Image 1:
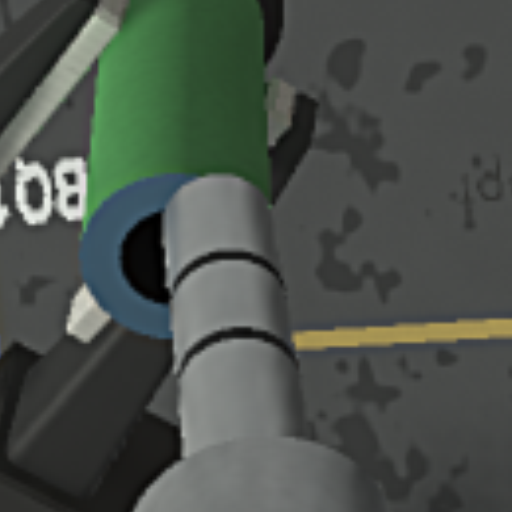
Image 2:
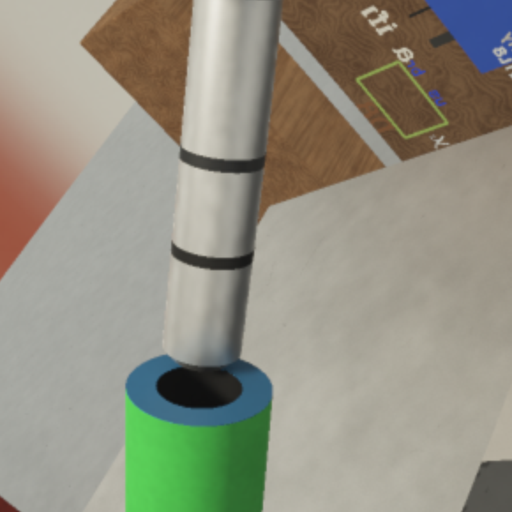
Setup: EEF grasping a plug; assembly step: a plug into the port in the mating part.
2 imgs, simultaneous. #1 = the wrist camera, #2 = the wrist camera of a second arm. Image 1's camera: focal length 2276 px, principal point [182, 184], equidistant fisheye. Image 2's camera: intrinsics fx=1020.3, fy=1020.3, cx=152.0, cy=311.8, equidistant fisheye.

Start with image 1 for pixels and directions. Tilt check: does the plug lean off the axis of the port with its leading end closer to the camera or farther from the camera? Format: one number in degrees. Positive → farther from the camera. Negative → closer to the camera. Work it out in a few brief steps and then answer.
Leading end at [216, 214]
20 mm back along its center line: [243, 418]
If it were straight, that would be at [216, 415]
The difference has a component of 3.2 px farther from the camera
At about 16.11 px/mm, that's 3.2 / 16.11 = 0.2 mm
Its rear end leans asin(0.2 / 20) = 1° that way, so its leading end points closer to the camera
Answer: -1
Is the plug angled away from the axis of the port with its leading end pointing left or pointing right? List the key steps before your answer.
Leading end at [216, 214]
20 mm back along its center line: [243, 418]
If it were straight, that would be at [216, 415]
The difference has a component of 27.2 px right
At about 19.82 px/mm, that's 27.2 / 19.82 = 1.4 mm
Its rear end leans asin(1.4 / 20) = 4° that way, so its leading end points left
Answer: Left
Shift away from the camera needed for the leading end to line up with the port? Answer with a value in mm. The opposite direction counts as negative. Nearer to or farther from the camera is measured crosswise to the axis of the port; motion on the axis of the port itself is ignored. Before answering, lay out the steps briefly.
Image 1: leading end at [216, 214], port at [176, 258]
Image 2: leading end at [200, 358], port at [199, 386]
Let g be the gap along the axis, d the offset away from image 1's camera, and s the offset to the right in image 1
s ≈ 2.3 mm
In image 1 it looks -2.6 mm out along the axis: 0.52 g + 0.85 d - 0.01 s = -2.6
In image 2 it looks 2.3 mm out along the axis: 0.86 g - 0.41 d + 0.29 s = 2.3
Solving: g = 0.4 mm, d = -3.2 mm
Answer: 3.2
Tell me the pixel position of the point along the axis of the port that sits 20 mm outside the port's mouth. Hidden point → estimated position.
[170, 461]
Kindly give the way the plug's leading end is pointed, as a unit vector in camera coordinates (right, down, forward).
[-0.06, -0.50, 0.86]
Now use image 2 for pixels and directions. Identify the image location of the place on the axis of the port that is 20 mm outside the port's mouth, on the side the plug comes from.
[208, 135]
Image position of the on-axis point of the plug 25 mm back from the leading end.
[233, 48]
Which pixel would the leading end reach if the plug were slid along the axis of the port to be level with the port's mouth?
[200, 362]
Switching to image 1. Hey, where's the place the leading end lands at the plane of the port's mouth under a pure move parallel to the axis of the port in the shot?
[216, 211]
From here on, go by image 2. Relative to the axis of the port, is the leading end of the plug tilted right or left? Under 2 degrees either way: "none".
Left
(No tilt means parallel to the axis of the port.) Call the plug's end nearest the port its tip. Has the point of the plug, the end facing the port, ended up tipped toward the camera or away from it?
Toward the camera
